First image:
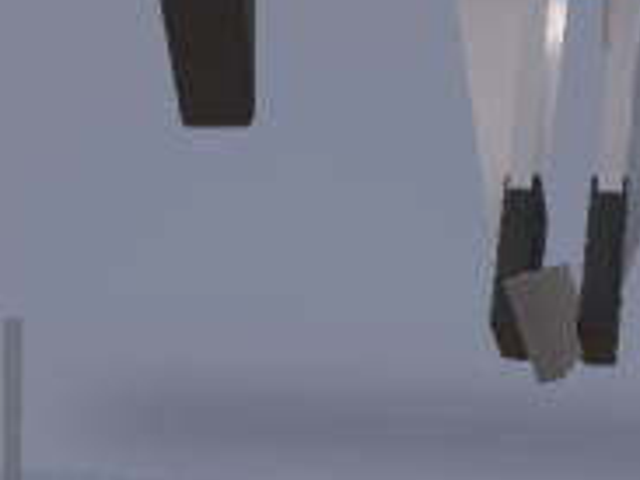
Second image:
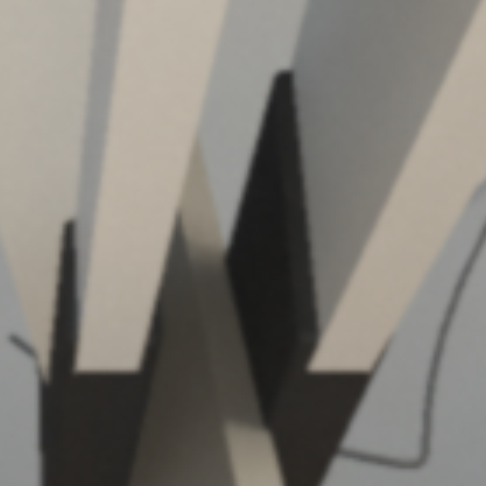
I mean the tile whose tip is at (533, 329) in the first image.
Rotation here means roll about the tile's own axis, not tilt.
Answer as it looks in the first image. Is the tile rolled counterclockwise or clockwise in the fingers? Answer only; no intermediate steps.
Counterclockwise
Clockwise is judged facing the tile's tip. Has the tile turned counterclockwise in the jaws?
Yes
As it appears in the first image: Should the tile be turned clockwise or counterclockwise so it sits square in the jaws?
Clockwise
